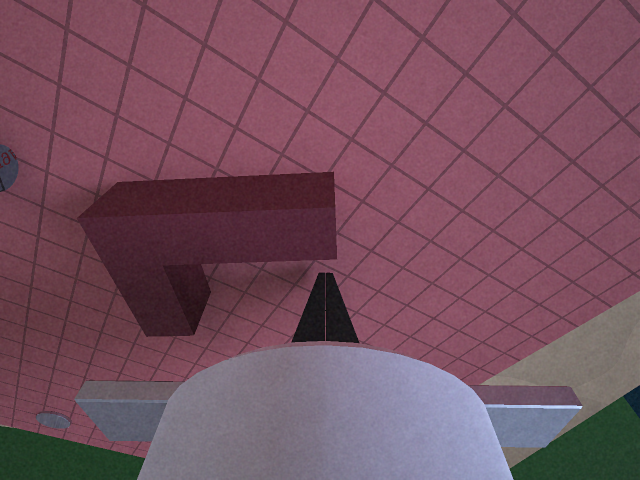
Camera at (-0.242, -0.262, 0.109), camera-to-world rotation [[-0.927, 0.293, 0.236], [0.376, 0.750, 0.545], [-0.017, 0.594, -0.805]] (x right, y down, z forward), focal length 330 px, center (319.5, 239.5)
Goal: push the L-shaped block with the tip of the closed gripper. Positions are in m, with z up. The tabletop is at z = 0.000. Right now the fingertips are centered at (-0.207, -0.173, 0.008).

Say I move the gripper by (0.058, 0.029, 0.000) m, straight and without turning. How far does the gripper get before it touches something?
All the way
